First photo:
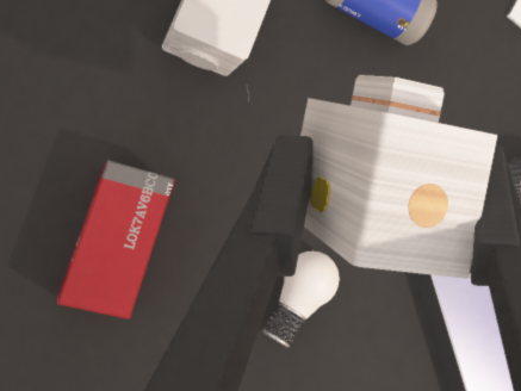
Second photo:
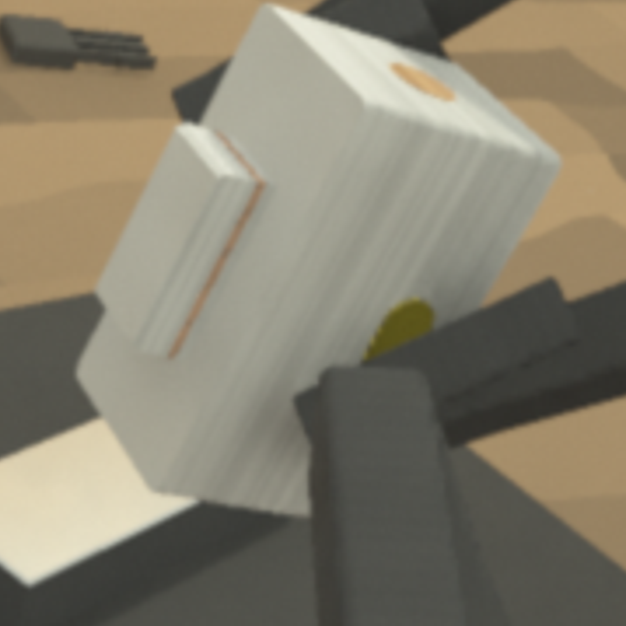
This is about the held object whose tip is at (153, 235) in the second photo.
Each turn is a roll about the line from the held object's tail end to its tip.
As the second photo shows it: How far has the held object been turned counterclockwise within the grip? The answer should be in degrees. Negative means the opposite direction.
23
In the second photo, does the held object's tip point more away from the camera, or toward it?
Toward
